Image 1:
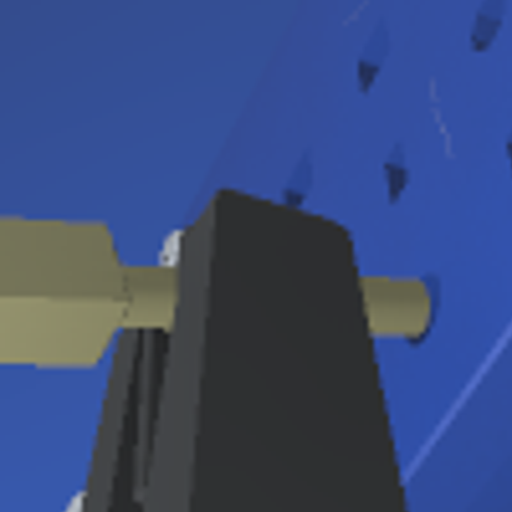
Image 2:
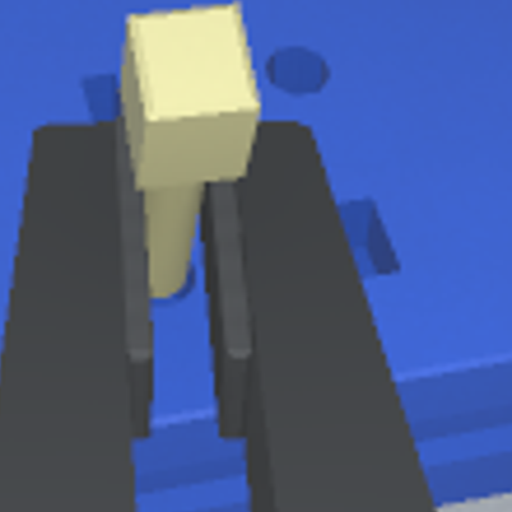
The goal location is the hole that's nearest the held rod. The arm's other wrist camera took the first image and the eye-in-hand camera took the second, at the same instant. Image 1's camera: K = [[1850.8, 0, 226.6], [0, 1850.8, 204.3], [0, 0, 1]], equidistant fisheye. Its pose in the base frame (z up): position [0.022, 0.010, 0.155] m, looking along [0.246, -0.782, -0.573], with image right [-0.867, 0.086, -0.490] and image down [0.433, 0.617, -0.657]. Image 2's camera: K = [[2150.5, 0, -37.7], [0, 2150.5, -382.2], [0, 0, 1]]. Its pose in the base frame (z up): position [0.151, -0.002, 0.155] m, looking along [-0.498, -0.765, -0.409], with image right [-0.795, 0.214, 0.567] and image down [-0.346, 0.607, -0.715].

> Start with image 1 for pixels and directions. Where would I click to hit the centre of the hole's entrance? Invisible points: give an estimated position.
[422, 309]
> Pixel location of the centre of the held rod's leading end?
[413, 307]
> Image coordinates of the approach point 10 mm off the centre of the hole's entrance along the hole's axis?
[298, 272]
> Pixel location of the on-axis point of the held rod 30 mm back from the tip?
[30, 292]
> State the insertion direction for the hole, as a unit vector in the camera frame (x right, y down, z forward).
[0.92, 0.28, 0.29]
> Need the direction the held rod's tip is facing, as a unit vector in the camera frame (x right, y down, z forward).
[0.88, 0.06, 0.48]
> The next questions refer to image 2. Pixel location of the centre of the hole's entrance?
[157, 274]
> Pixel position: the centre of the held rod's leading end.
[157, 269]
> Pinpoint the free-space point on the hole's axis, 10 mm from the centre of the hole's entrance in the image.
[160, 186]
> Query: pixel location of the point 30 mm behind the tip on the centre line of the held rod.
[186, 100]
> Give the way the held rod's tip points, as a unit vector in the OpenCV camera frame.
[0.02, 0.59, 0.81]
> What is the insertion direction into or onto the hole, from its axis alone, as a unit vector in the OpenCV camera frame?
[0.03, 0.79, 0.61]
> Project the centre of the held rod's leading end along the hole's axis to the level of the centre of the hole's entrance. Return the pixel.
[157, 275]
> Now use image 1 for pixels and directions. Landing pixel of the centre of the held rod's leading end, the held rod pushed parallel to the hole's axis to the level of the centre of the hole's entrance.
[422, 310]
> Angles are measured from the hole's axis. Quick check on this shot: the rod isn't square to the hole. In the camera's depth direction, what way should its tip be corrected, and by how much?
Toward the camera, 12.0°
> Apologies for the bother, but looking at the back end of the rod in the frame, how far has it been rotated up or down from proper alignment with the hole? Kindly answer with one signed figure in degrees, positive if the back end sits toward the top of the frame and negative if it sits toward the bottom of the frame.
-11.8°
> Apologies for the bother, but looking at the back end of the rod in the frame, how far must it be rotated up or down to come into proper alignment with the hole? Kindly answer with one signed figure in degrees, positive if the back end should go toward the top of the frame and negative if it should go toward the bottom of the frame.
+11.8°
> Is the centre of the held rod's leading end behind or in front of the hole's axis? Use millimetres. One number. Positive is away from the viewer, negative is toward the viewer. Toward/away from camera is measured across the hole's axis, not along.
-0.1
